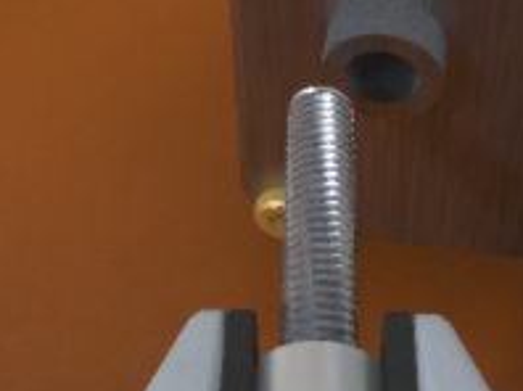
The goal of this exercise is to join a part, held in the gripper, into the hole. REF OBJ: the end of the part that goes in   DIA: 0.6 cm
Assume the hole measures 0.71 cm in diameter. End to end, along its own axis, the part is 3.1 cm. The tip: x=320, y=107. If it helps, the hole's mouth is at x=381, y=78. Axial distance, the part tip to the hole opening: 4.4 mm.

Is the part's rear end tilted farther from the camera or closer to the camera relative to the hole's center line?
Closer
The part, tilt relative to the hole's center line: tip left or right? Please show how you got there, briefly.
Tip at x=320, y=107
20 mm back along its center line: x=319, y=303
If it were straight, that would be at x=286, y=303
The difference has a component of 33.0 px right
At about 13.03 px/mm, that's 33.0 / 13.03 = 2.5 mm
Its rear end leans asin(2.5 / 20) = 7° that way, so its tip points left
Final answer: Left
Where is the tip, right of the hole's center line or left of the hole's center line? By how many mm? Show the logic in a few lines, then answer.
Tip at x=320, y=107, hole at x=381, y=78
Gap along the axis ≈ 4.4 mm
Pushed straight in, it lands at x=327, y=72
Its miss has a component of 54.8 px left
Scale that way ≈ 10.67 px/mm
Offset = 54.8 / 10.67 = 5.1 mm
Final answer: Left, 5.1 mm
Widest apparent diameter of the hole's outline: 76 px
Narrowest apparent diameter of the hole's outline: 51 px
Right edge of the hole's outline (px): x=419, y=84
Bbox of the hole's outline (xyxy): [344, 51, 419, 103]
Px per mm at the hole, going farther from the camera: 7.3
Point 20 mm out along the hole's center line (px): x=358, y=263
